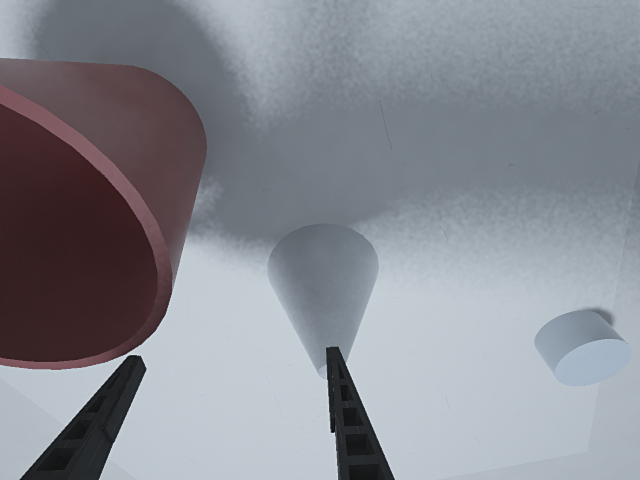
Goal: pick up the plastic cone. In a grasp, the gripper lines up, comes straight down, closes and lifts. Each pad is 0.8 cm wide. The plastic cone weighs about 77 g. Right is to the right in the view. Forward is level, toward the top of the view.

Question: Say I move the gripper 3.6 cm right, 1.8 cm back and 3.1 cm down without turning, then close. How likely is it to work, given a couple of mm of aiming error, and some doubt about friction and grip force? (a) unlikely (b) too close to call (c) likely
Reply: c
